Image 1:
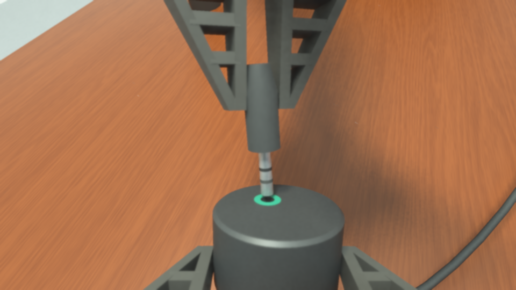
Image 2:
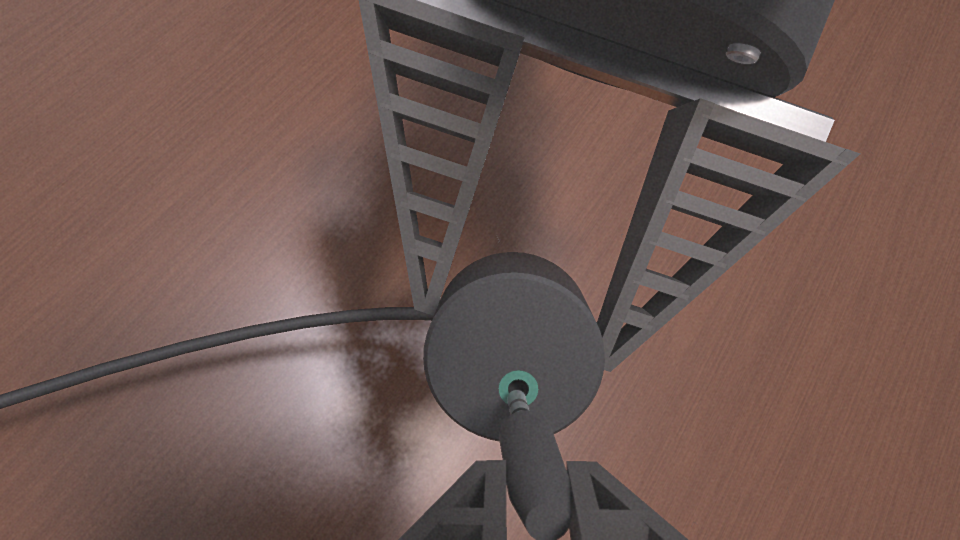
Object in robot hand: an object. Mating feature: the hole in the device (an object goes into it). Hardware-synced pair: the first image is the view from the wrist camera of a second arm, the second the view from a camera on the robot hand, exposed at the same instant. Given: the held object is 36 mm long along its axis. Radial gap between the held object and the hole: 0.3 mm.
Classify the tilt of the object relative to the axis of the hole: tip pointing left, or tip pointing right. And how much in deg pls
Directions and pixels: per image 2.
Left, 6 deg
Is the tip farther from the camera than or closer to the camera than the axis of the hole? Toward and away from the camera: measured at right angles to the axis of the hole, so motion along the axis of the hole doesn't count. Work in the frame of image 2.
Farther
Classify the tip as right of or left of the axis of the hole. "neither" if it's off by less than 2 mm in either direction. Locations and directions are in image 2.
neither
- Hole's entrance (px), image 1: [267, 199]
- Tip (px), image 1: [267, 195]
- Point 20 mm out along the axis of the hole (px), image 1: [269, 129]
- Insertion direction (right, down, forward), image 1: [-0.02, 0.97, 0.25]
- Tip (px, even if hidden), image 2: [515, 397]
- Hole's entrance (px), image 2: [518, 388]
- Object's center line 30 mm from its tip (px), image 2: [540, 493]
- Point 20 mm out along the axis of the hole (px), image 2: [521, 444]
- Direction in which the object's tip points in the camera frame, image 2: [-0.05, -0.22, 0.97]
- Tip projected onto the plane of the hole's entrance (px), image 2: [515, 395]
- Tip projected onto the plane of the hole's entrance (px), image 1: [267, 197]
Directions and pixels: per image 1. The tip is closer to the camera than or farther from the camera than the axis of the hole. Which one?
Farther
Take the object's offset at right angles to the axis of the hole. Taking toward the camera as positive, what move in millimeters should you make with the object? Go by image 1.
1.5 mm
